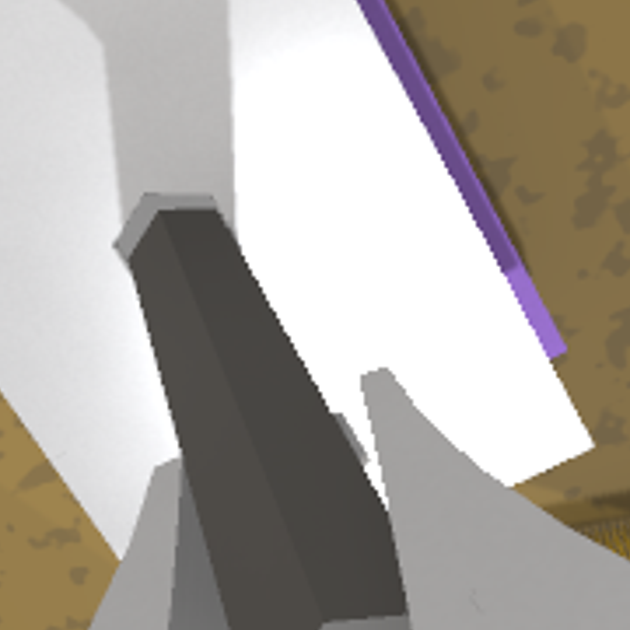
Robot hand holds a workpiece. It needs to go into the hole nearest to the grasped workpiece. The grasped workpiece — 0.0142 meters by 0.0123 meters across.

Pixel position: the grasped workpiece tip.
[186, 257]
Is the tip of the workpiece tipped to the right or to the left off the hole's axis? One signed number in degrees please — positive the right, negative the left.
-10
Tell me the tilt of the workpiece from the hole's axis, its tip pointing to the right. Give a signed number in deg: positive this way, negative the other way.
-10
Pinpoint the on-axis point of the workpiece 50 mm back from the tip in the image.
[290, 506]
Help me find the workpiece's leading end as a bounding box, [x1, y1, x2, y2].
[131, 208, 240, 305]
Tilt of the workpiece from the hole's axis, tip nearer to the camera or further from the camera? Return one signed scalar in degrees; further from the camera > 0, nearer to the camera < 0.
+6
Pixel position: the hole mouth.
[177, 246]
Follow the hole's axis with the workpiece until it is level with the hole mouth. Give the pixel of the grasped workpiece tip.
[186, 245]
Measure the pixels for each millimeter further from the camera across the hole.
7.4
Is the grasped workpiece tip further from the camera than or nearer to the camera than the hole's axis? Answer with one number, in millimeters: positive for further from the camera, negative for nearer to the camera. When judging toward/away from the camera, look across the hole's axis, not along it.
-0.2
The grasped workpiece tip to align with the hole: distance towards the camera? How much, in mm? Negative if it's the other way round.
-0.2
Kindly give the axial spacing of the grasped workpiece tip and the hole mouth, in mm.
3.3 mm
